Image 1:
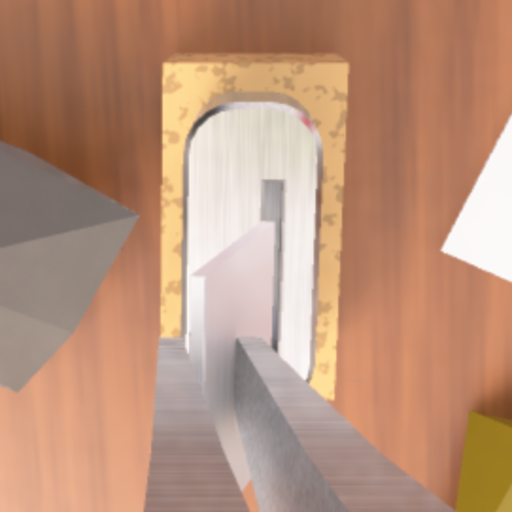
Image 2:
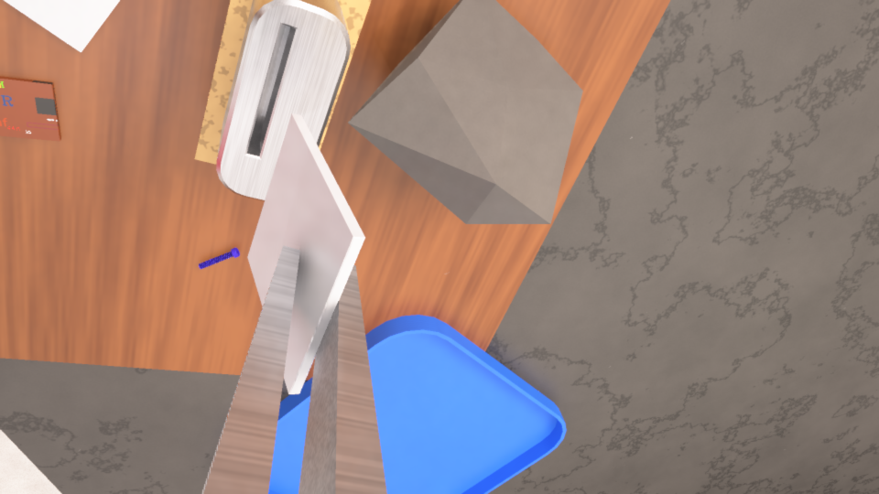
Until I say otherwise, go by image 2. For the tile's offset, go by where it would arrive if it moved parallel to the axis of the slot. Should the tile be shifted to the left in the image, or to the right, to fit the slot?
It should be shifted to the left.
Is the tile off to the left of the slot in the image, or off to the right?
It's off to the right.
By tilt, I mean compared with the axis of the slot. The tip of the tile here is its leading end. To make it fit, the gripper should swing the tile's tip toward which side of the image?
Right
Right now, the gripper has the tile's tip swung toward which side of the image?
Left
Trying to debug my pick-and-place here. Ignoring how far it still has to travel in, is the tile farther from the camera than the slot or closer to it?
Farther
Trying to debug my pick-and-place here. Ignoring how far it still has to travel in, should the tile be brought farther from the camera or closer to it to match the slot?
Closer
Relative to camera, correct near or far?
Near
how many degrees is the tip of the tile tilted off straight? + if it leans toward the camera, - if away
+3°
